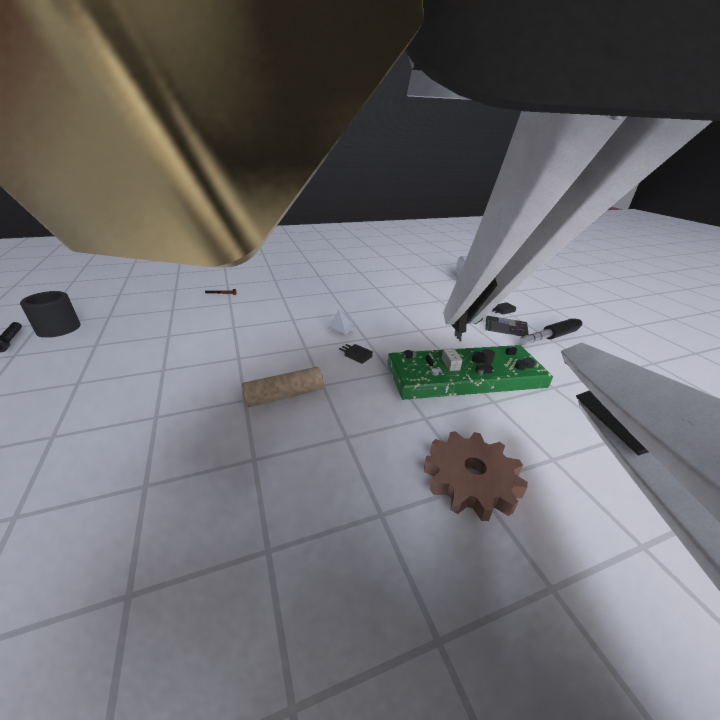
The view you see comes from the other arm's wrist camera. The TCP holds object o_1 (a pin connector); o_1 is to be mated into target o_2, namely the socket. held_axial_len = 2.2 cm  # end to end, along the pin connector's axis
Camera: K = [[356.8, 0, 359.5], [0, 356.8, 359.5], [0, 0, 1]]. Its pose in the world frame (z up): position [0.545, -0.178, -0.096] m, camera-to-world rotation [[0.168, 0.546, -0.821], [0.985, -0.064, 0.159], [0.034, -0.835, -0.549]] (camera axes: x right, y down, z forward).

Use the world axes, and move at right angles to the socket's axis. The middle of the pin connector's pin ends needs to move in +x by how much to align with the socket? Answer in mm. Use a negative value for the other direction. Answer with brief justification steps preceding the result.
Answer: Move right ≈ -1.0 mm, along [0.47, 0.88, 0.00]
Move away from the camera ≈ -0.4 mm, along [-0.88, 0.47, 0.00]
x: -1.0 × 0.47 + -0.4 × -0.88 = -0.1 mm
=> -0.1

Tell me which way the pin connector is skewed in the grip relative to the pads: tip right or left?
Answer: right

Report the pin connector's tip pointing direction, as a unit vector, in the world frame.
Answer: [0.08, 0.10, -0.99]

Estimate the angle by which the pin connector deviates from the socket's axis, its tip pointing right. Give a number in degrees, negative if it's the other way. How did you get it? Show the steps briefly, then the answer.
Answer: Tip at (457, 338)
10 mm back along its center line: (458, 323)
If it were straight, that would be at (461, 323)
The difference has a component of 2.3 px left
At about 1.79 px/mm, that's 2.3 / 1.79 = 1.3 mm
Its top leans asin(1.3 / 10) = 7° that way, so its tip points right
=> 7

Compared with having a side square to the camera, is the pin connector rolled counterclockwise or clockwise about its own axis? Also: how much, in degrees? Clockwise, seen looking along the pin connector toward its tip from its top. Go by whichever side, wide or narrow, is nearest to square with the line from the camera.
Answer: Can't tell exactly from this view: probably between 18° counterclockwise and 51° counterclockwise. I'd look again from closer, or from another side.

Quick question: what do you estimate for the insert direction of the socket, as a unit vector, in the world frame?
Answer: [0.00, 0.00, -1.00]

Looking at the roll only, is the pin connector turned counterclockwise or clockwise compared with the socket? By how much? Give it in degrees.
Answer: Hard to tell from this view: probably between 22° clockwise and 11° counterclockwise. A closer look or another angle would help.

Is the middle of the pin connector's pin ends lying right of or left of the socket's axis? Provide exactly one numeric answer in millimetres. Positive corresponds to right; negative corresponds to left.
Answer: 1.0
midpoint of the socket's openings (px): (452, 354)
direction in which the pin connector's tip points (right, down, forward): [0.08, 0.86, 0.50]
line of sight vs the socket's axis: 59°
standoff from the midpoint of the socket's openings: 11.1 mm
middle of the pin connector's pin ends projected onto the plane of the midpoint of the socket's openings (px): (454, 354)
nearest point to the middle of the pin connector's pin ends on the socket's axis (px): (456, 338)
